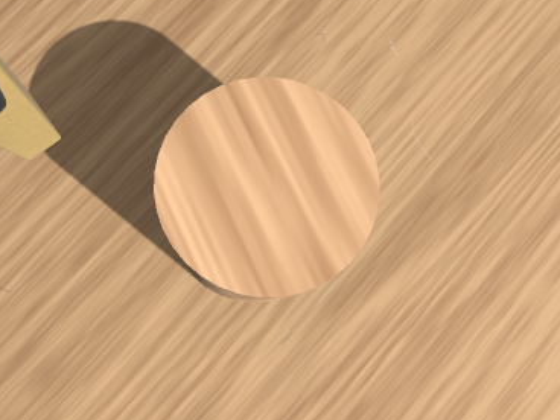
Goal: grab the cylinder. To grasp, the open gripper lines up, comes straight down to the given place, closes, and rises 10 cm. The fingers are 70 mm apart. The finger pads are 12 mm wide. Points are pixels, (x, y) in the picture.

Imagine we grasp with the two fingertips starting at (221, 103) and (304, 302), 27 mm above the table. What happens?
It's held firmly, and lifts cleanly.
